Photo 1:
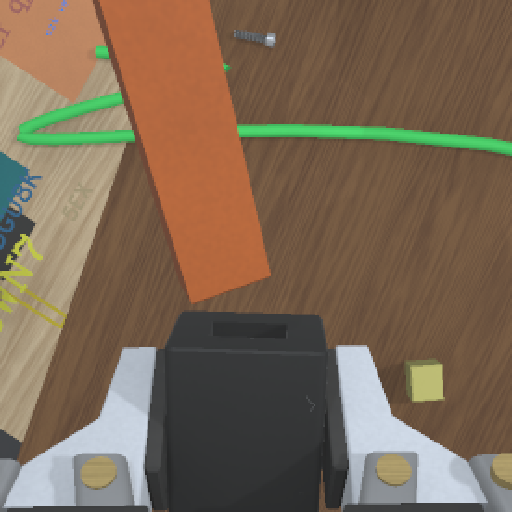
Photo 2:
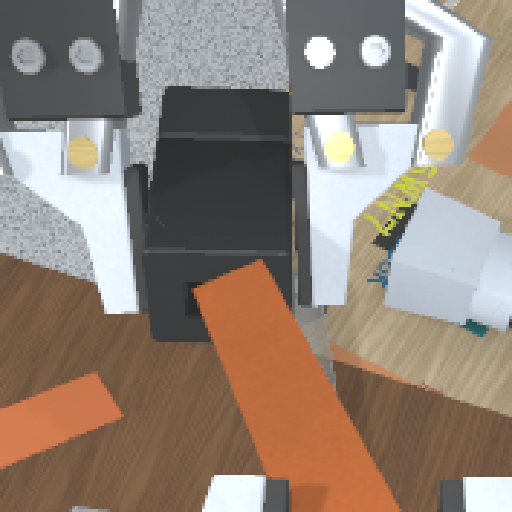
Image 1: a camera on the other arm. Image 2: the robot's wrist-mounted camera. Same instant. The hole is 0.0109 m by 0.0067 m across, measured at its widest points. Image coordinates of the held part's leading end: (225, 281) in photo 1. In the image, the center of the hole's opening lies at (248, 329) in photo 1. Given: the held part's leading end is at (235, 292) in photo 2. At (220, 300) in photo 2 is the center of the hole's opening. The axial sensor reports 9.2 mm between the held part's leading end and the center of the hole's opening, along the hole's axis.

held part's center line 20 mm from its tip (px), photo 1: (183, 126)

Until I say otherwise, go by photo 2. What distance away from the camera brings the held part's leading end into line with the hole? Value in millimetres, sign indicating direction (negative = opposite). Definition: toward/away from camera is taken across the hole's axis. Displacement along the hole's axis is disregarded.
9.1

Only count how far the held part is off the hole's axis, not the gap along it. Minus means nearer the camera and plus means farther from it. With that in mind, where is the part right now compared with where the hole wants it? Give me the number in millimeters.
-9.1 mm
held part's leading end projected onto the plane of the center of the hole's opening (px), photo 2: (237, 252)
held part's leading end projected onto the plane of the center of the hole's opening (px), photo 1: (224, 349)
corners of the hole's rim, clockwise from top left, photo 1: (212, 321), (286, 323), (286, 338), (208, 335)
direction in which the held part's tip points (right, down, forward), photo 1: [0.20, 0.81, 0.55]

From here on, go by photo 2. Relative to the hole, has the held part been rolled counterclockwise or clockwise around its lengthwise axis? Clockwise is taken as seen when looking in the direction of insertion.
counterclockwise
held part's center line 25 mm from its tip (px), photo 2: (274, 373)

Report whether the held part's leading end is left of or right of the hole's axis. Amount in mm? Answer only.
right, 2.1 mm

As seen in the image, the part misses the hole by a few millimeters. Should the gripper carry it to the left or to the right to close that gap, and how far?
To the left, 2.1 mm
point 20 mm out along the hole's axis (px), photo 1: (251, 188)

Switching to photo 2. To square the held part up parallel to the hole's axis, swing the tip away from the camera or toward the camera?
toward

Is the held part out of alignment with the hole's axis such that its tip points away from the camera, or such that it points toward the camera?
away
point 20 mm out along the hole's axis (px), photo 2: (215, 390)
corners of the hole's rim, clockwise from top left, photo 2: (182, 281), (256, 283), (257, 318), (185, 317)

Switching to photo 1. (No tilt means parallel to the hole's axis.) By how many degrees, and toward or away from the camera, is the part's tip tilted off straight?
14 degrees, away from the camera.

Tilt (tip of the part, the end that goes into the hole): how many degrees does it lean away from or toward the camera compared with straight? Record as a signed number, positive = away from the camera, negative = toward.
14°

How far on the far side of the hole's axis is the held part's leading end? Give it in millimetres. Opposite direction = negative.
-8.8

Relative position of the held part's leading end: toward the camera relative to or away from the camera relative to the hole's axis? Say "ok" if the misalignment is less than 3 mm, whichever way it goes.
toward
